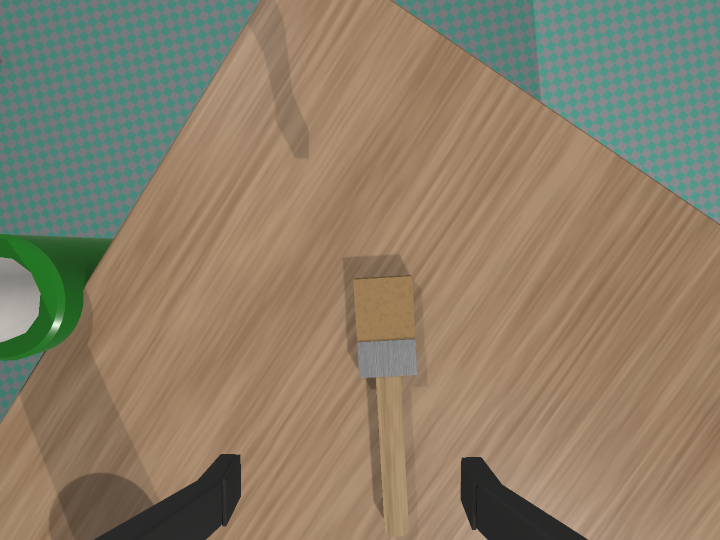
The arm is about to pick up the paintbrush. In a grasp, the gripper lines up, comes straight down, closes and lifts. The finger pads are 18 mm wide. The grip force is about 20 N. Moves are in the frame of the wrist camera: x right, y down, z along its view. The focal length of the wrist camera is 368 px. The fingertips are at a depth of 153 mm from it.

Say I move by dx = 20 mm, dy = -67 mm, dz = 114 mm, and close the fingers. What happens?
It's held firmly, and lifts cleanly.

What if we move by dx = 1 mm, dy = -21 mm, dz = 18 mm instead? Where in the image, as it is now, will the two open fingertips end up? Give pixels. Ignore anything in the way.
(256, 407) and (452, 409)

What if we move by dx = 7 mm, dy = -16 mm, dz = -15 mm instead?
(246, 454) and (490, 457)

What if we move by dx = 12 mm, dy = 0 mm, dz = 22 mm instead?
(282, 449) and (474, 451)

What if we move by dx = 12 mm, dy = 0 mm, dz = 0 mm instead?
(269, 475) and (489, 478)

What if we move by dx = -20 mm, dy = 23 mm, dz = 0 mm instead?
(192, 530) and (411, 533)

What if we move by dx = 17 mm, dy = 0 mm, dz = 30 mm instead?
(295, 441) and (479, 444)

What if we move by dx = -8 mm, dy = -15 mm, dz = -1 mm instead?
(220, 441) and (441, 443)
